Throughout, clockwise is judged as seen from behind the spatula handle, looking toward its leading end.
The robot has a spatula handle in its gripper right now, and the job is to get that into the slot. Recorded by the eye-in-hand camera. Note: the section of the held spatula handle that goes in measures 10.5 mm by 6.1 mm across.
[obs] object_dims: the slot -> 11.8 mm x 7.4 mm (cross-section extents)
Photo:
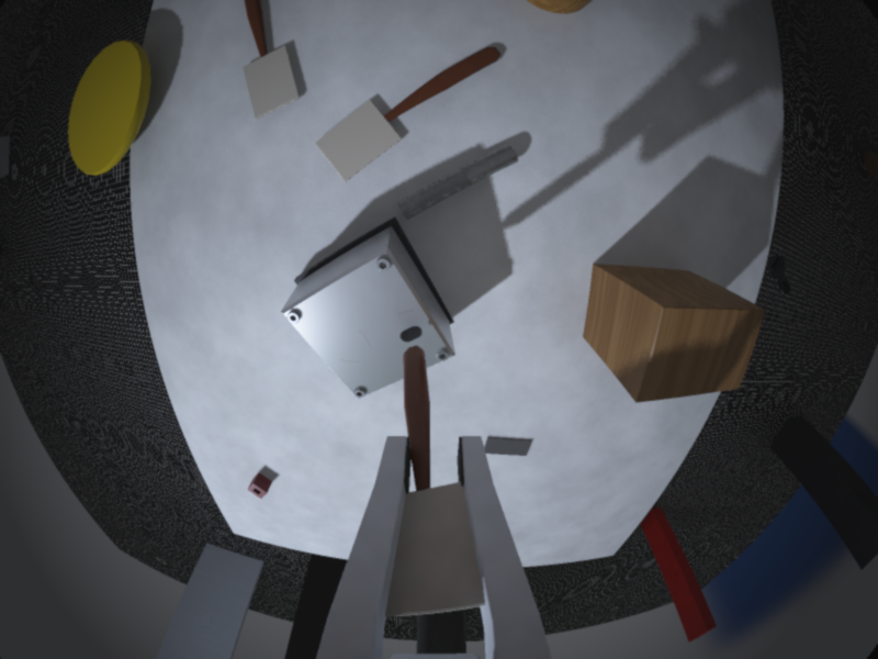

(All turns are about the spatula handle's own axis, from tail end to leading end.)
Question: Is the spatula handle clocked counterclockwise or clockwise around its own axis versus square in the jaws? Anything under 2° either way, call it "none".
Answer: counterclockwise
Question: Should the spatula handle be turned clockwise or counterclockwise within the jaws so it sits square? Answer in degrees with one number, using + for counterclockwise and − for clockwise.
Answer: -16
